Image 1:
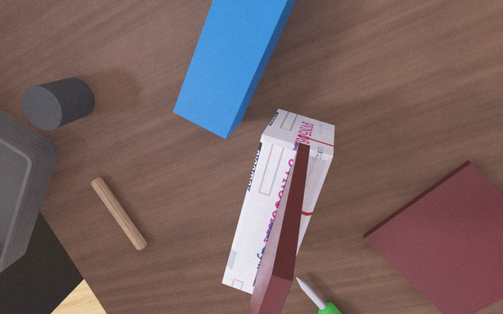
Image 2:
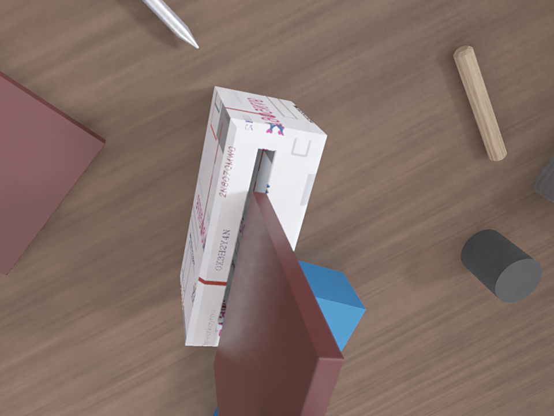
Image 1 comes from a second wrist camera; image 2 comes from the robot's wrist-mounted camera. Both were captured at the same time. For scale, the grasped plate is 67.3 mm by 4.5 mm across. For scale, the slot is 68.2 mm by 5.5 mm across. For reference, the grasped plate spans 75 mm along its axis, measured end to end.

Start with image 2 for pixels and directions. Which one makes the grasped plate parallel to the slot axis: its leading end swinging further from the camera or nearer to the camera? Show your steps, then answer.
If it were straight, the grasped plate would be seen about 36° from end-on
It's seen about 33° from end-on
Its back end leans 36 - 33 = 3° nearer to the camera, so its leading end points further from the camera
So: nearer

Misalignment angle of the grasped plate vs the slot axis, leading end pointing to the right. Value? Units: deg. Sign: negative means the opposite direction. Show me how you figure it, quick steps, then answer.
Leading end at (238, 285)
50 mm back along its center line: (263, 400)
If it were straight, that would be at (269, 405)
The difference has a component of 4.1 px to the left
At about 4.24 px/mm, that's 4.1 / 4.24 = 1.0 mm
Its back end leans asin(1.0 / 50) = 1° that way, so its leading end points to the right
So: +1

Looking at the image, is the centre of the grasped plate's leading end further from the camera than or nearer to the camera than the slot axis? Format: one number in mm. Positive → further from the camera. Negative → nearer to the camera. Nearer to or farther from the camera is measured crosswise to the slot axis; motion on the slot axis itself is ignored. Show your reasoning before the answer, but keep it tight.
Image 2: leading end at (238, 285), slot at (243, 248)
Image 1: leading end at (282, 212), slot at (276, 232)
Let g be the gap along the axis, d the offset away from image 2's camera, and s the offset to the right in image 2
s ≈ -5.0 mm
In image 2 it looks 11.0 mm out along the axis: 0.53 g + 0.85 d + 0.03 s = 11.0
In image 1 it looks -9.0 mm out along the axis: 0.57 g - 0.76 d + 0.33 s = -9.0
Solving: g = 2.5 mm, d = 11.6 mm
So: +11.6
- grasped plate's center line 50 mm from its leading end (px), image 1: (262, 300)
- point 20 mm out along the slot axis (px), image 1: (268, 260)
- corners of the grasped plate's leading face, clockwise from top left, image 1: (299, 142), (310, 145), (268, 270), (258, 267)
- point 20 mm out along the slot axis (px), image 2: (254, 283)
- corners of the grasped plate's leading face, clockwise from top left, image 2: (252, 190), (266, 192), (225, 365), (213, 364)
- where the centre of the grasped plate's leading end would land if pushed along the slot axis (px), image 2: (236, 280)
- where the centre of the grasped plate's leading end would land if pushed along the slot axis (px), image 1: (283, 209)

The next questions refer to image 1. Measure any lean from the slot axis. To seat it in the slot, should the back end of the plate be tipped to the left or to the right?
left

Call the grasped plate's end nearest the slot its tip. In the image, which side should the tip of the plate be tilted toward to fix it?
Right

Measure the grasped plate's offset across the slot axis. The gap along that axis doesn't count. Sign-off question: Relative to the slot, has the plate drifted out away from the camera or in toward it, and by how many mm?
In toward the camera, 12.6 mm
